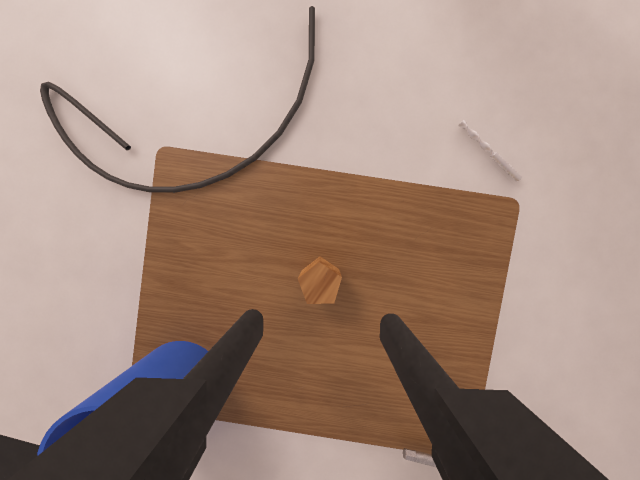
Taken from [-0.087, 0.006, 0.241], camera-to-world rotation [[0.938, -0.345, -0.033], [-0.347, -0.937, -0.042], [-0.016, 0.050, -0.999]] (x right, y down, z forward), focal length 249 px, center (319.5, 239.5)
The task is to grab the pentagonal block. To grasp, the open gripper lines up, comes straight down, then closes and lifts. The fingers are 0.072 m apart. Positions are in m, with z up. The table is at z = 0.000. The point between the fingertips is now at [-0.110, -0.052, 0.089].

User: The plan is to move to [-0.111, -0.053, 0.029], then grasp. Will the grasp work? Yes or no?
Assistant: Yes

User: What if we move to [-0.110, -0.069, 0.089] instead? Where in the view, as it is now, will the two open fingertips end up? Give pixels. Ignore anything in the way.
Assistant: [273, 350] and [388, 354]

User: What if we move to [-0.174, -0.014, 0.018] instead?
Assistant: [202, 279] and [281, 281]

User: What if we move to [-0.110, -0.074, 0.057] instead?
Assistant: [284, 336] and [380, 339]

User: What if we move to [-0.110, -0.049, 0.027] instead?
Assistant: [279, 294] and [362, 297]
